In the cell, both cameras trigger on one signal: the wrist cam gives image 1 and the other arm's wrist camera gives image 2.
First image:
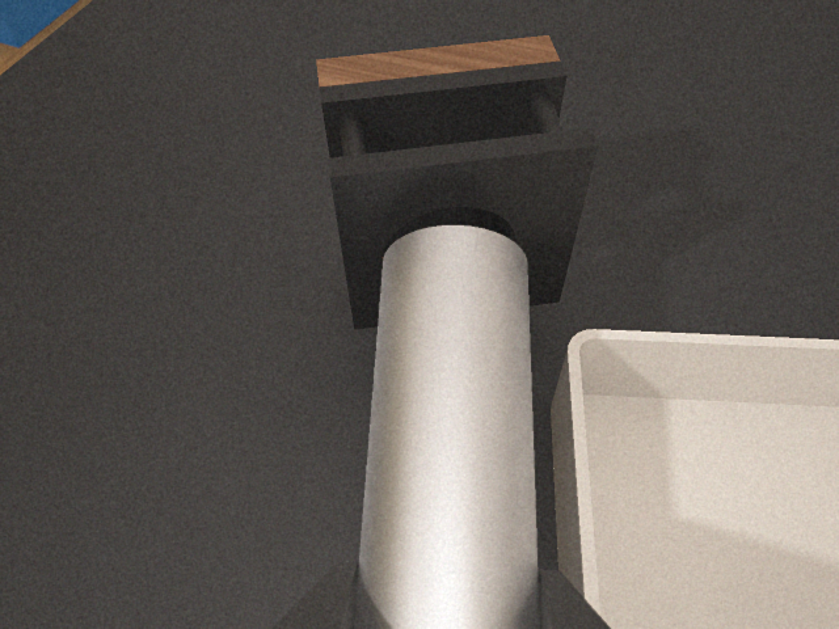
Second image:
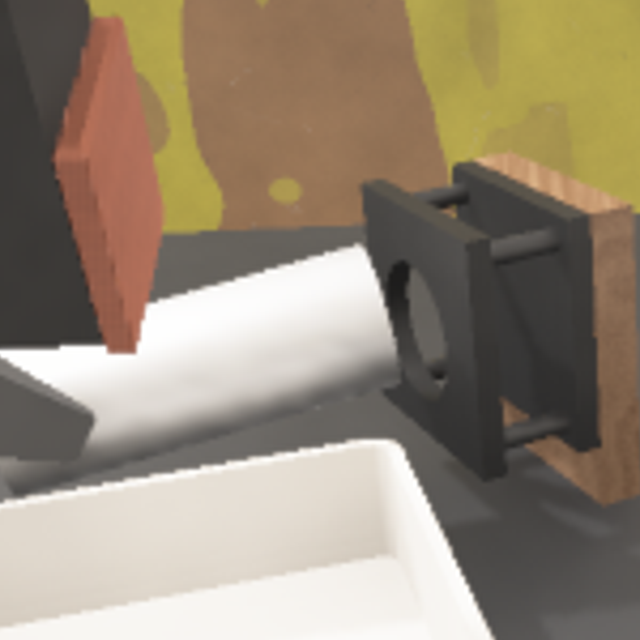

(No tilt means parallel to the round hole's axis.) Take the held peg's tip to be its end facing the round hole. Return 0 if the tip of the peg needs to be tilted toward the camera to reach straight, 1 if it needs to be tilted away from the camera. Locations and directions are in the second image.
1
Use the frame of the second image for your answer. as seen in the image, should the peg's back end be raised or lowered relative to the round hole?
it should be raised.
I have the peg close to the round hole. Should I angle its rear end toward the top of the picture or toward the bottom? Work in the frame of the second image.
Top
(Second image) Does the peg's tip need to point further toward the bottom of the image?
Yes
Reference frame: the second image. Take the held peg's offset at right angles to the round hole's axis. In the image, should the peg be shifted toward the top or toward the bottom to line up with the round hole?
Toward the bottom
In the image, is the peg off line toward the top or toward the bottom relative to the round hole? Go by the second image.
Toward the top
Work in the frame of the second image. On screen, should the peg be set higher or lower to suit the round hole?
lower
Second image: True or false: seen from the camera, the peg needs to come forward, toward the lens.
False
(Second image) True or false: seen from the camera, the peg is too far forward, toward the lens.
True
